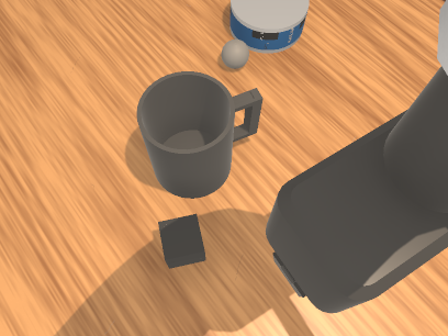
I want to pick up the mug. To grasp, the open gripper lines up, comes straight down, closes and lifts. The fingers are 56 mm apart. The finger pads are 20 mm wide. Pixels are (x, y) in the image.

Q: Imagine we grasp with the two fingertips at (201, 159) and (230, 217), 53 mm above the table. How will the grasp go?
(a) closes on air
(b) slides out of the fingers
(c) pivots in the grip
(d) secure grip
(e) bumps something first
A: d
